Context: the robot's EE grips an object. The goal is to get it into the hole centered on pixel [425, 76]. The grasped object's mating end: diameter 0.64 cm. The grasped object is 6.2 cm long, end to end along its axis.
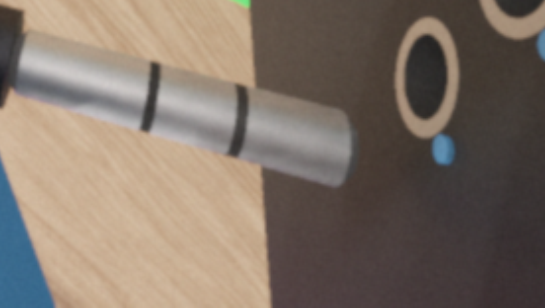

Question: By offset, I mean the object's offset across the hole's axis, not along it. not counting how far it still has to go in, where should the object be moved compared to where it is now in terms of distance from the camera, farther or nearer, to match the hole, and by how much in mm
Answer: nearer, 5.1 mm
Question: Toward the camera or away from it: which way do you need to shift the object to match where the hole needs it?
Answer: Toward
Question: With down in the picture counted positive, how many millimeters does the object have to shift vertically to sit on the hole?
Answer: -7.4 mm
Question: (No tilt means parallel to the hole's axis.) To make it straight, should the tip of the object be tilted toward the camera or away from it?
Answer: The tip should be tilted 3° away from the camera.
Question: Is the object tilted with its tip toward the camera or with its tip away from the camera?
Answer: It's tilted 3° with its tip toward the camera.
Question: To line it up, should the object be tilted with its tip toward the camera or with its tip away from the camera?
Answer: Tilt it 3° with its tip away from the camera.
